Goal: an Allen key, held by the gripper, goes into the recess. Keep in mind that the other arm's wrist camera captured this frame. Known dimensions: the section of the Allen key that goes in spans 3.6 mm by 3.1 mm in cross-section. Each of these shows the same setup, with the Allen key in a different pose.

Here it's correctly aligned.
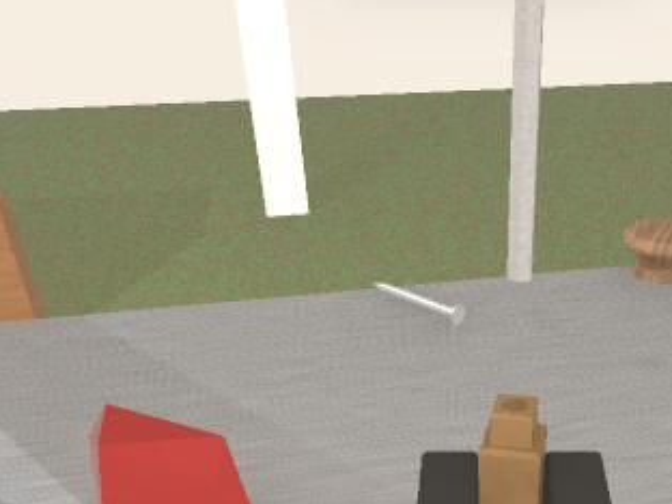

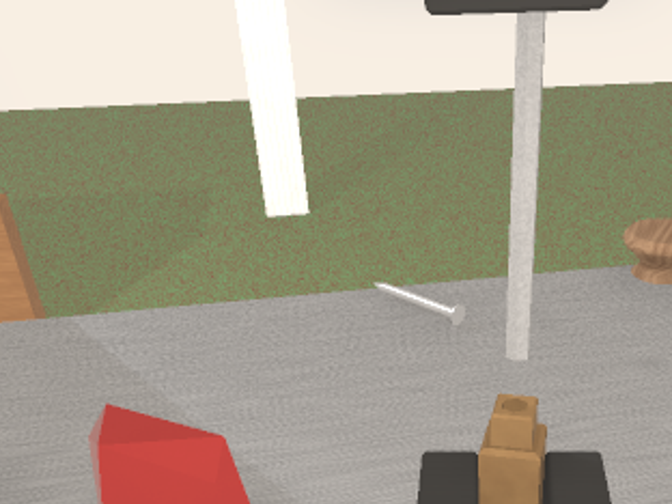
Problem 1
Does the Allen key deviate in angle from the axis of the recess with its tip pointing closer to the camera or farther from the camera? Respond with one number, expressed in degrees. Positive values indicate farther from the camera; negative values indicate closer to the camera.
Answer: -2

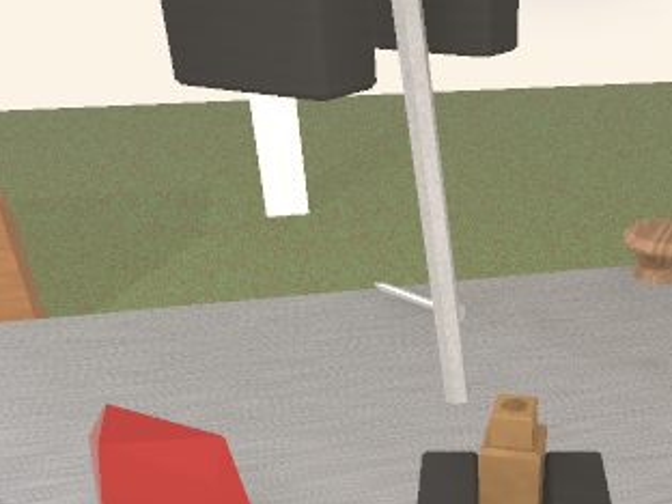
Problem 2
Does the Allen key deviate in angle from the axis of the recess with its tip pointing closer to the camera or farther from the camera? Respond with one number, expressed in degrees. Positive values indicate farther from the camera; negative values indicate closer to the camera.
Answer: -4
